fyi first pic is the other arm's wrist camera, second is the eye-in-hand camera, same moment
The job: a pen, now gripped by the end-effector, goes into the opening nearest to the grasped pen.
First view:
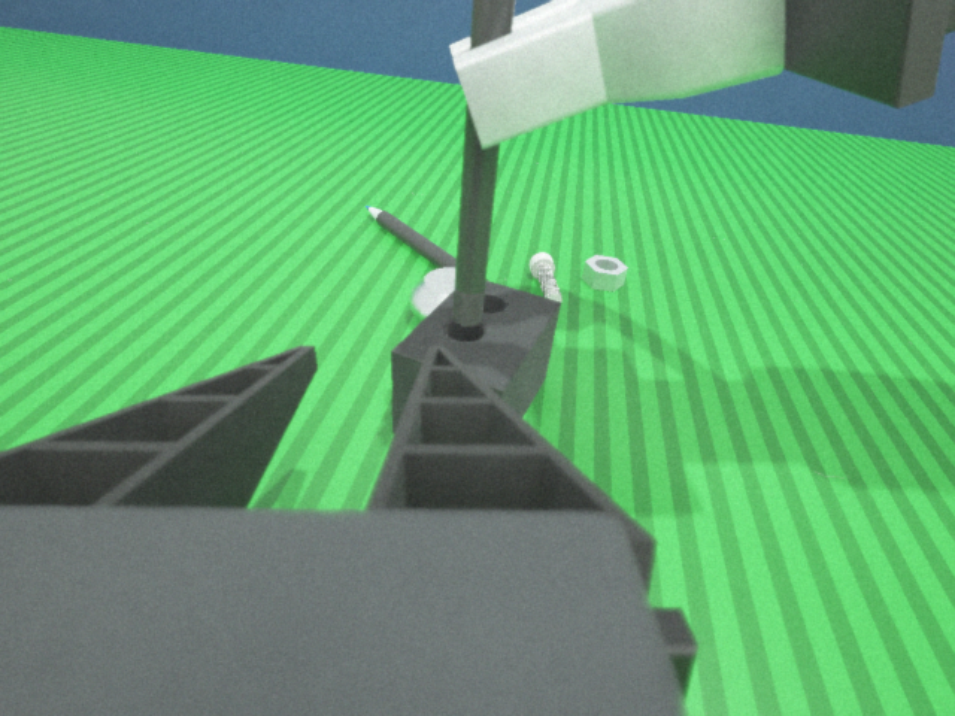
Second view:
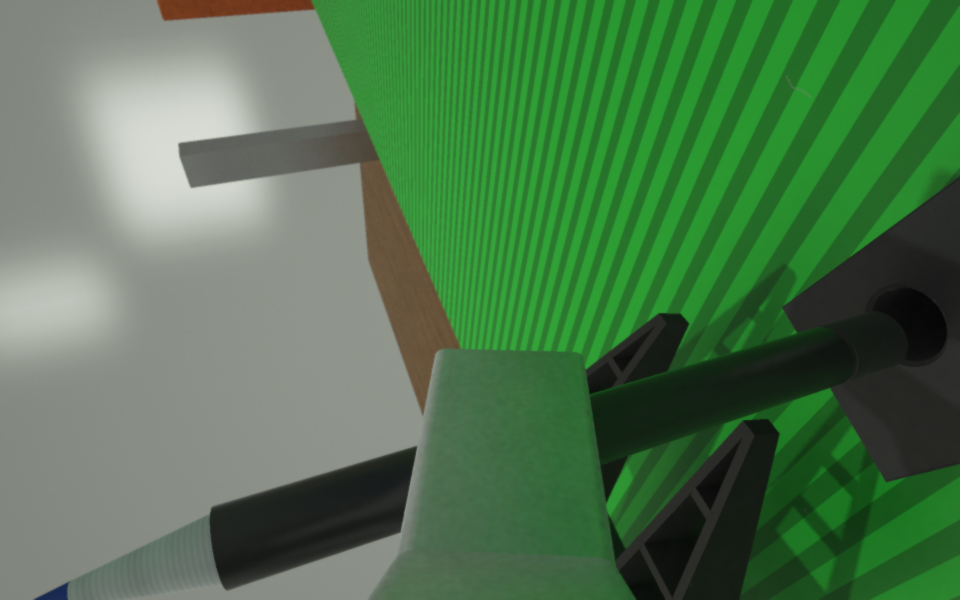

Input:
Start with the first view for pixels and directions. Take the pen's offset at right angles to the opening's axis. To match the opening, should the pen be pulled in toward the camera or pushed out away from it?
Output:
Pushed out

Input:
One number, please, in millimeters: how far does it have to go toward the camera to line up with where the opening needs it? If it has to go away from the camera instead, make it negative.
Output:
-1 mm
